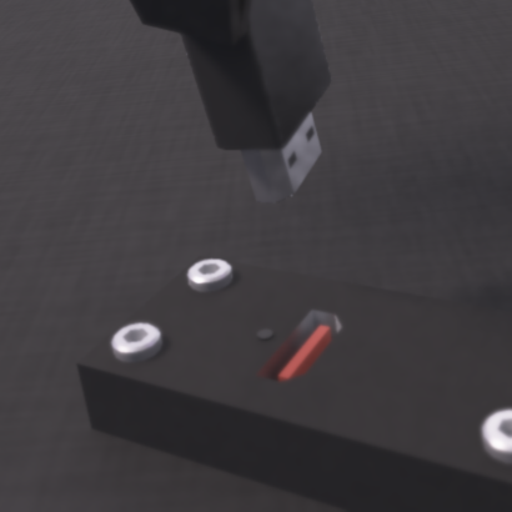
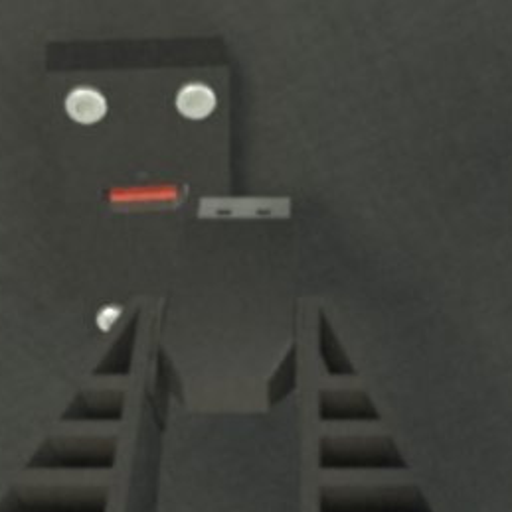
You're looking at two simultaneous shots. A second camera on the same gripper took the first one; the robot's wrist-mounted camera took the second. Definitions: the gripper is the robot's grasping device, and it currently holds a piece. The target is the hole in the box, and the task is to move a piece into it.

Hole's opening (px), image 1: (304, 345)
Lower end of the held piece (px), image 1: (293, 173)
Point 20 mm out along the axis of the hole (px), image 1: (286, 196)
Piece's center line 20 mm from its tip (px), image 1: (255, 39)
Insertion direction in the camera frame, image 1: [0.13, 0.92, 0.36]
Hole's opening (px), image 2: (144, 199)
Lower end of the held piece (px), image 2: (246, 208)
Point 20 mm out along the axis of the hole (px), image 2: (149, 273)
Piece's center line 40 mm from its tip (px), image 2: (227, 386)
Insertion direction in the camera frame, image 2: [-0.18, -0.68, 0.71]
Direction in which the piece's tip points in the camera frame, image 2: [0.00, -0.65, 0.76]
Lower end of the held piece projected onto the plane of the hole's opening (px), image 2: (235, 156)
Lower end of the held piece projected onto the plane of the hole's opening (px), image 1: (305, 270)
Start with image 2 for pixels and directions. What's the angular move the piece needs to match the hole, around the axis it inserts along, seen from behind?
3 degrees clockwise
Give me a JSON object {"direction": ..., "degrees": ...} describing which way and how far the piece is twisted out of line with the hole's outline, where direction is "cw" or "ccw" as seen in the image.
{"direction": "ccw", "degrees": 3}
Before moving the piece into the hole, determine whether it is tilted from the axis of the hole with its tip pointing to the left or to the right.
Right
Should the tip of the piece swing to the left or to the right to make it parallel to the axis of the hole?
Left
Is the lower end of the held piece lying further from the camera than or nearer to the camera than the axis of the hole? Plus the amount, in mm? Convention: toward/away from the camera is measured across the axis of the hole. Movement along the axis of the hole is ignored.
Nearer, 7 mm
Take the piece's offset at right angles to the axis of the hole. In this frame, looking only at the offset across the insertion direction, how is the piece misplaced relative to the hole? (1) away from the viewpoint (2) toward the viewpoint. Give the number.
2
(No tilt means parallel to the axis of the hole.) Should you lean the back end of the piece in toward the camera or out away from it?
away
